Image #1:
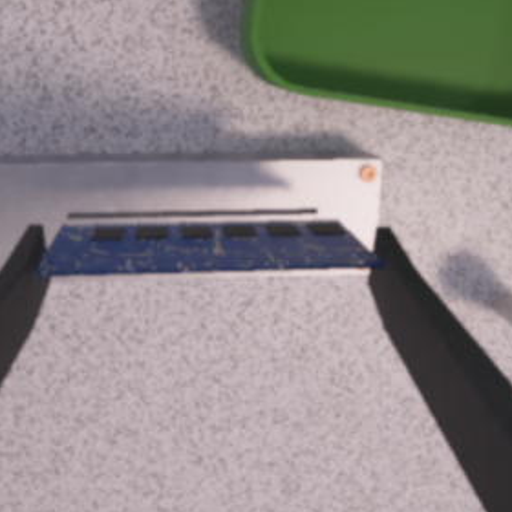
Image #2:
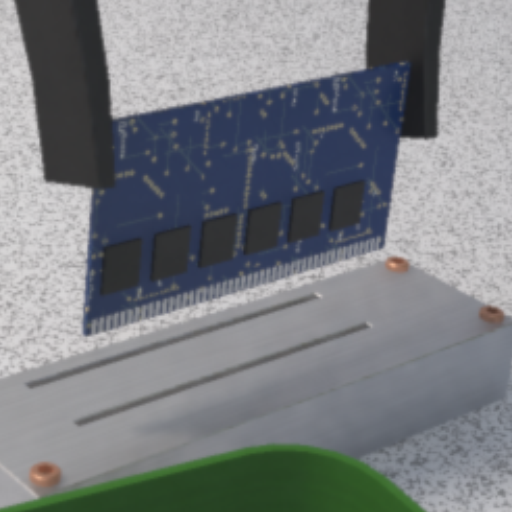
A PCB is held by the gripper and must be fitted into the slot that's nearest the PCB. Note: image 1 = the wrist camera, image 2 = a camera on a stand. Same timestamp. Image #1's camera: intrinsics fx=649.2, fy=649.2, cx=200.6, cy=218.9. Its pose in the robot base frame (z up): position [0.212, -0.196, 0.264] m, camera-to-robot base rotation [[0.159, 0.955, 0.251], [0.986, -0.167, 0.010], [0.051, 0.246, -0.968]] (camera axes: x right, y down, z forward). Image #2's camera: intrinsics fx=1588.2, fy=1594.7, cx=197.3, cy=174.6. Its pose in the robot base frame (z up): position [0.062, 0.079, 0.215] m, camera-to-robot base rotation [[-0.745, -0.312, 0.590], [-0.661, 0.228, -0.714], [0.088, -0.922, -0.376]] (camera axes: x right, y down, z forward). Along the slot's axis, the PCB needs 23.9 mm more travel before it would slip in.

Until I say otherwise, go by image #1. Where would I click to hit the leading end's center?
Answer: [201, 223]
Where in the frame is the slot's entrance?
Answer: [193, 213]
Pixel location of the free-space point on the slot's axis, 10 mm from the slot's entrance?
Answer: [194, 220]
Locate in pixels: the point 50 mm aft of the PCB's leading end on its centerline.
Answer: [211, 270]
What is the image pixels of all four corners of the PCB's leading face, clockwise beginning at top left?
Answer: [69, 223], [330, 218], [330, 222], [70, 228]
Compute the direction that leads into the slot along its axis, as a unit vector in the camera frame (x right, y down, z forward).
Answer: [-0.05, -0.25, 0.97]
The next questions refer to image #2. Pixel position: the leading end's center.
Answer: [244, 288]
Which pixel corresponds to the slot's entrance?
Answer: [233, 369]
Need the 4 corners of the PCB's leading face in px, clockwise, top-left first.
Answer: [90, 332], [373, 248], [377, 250], [94, 335]
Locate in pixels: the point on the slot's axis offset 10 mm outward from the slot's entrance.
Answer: [237, 334]
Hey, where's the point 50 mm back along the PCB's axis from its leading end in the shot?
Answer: [266, 90]
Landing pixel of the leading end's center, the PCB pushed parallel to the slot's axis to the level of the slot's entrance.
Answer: [234, 376]
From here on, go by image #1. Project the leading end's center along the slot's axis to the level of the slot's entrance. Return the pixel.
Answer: [198, 207]
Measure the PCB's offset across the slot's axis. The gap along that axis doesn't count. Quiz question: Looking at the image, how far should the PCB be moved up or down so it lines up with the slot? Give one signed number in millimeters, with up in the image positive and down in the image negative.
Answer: -2.4 mm
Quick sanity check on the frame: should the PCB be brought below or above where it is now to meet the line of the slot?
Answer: Below
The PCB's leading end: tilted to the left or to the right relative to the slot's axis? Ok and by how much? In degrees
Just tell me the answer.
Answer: 0°
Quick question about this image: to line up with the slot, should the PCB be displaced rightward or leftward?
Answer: It should be displaced leftward.
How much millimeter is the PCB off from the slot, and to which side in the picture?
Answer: 1.8 mm to the right
